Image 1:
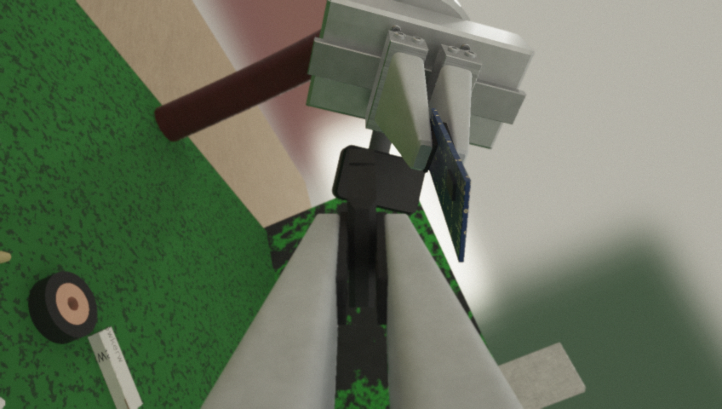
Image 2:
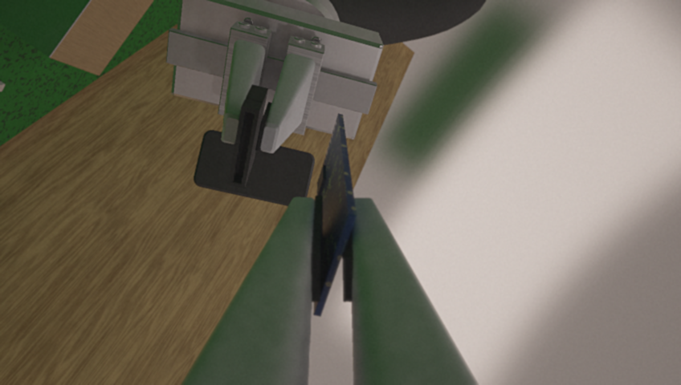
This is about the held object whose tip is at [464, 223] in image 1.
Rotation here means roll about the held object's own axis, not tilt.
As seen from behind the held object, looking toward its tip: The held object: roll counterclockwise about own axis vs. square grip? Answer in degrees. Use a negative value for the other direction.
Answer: -16
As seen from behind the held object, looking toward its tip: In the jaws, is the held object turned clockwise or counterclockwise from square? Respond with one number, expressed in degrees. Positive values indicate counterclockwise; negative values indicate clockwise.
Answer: -16
